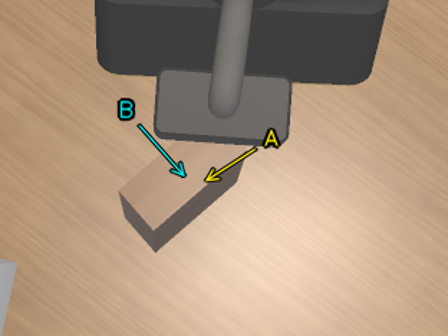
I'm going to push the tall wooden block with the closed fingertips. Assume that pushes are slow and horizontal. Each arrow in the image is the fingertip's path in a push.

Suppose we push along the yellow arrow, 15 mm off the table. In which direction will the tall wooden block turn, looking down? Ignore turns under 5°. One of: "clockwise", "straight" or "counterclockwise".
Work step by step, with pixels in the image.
The push goes from (255, 149) to (206, 180).
In the image, it goes mostly left.
The center of mass is at (181, 186). Projected to the push's height, it's at (181, 196).
The push's line passes through the center of mass.
Pushing left, through the center of mass, slides it with almost no turn.
Answer: straight
